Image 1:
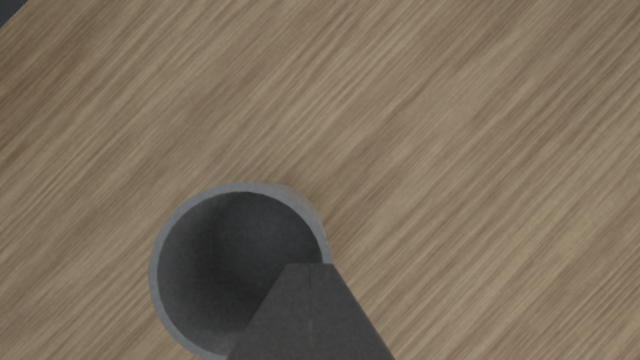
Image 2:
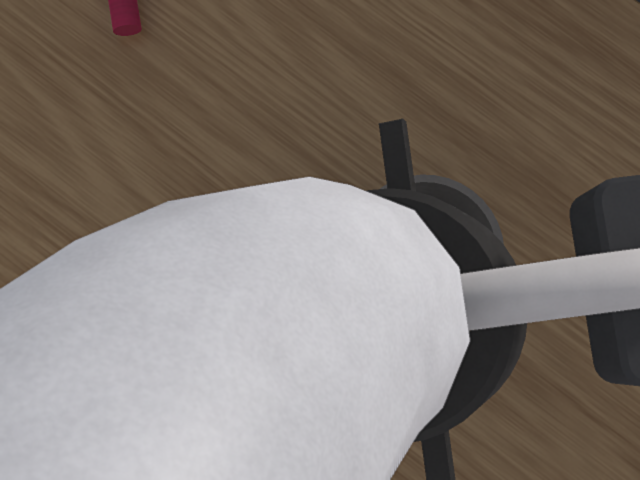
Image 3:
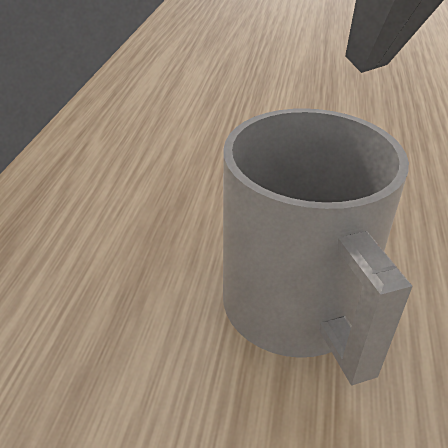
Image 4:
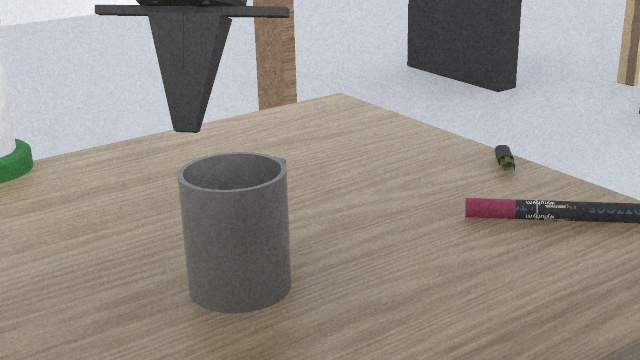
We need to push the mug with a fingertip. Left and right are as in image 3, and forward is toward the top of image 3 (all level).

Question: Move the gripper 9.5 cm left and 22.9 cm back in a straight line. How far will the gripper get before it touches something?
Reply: All the way
